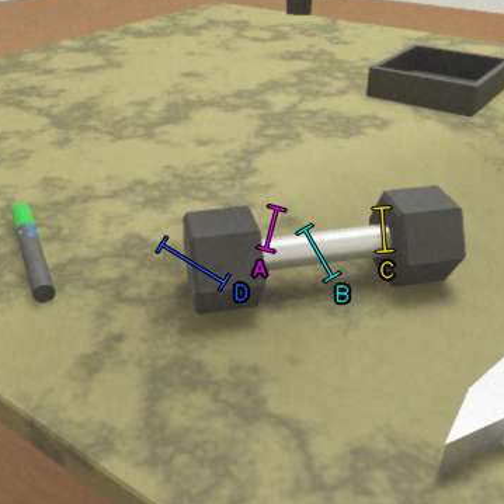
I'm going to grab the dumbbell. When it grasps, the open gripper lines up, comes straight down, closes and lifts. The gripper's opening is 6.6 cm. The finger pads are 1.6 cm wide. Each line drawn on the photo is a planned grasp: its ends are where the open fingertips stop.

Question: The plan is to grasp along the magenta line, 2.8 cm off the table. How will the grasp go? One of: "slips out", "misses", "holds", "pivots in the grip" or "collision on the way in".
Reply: collision on the way in
